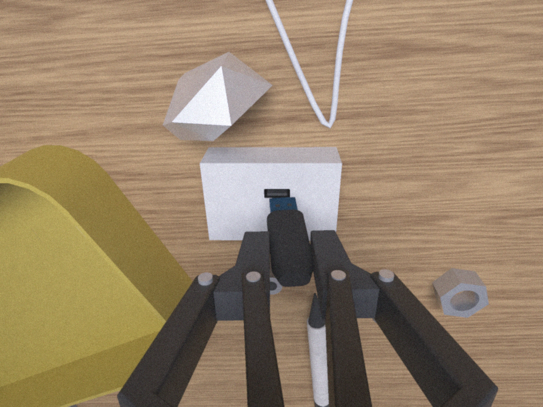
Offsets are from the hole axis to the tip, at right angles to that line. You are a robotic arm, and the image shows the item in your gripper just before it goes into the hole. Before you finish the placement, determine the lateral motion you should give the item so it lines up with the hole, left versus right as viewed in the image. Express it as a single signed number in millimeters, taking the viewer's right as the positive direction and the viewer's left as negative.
-2.6 mm

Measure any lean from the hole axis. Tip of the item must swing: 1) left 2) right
2

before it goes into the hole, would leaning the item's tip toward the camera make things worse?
yes
